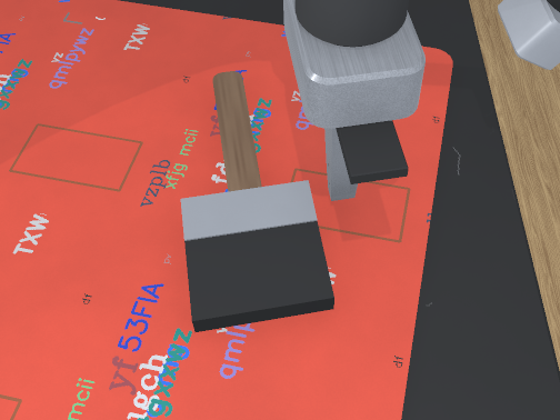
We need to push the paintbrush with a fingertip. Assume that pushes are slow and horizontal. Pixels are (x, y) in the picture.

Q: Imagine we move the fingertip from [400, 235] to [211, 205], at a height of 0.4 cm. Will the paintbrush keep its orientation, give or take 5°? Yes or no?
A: Yes
